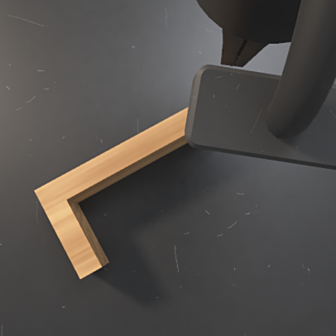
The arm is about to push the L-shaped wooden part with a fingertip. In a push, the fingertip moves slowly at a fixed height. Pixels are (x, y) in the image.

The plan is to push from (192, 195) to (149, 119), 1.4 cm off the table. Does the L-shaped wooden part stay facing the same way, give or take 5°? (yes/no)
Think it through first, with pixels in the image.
In the image, it goes mostly up.
The center of mass is at (122, 174).
The push's line passes right of the center of mass.
Pushing up, right of the center of mass, turns it counterclockwise.
Answer: no
